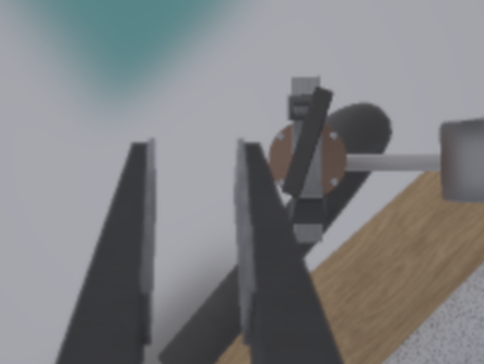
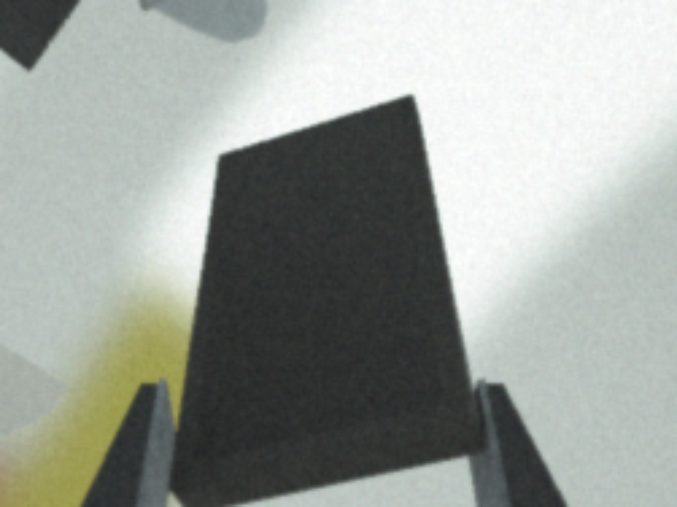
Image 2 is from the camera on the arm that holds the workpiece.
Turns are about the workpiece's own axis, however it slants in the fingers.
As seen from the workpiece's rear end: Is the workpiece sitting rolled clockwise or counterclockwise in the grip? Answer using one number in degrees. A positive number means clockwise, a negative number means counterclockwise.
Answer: -19
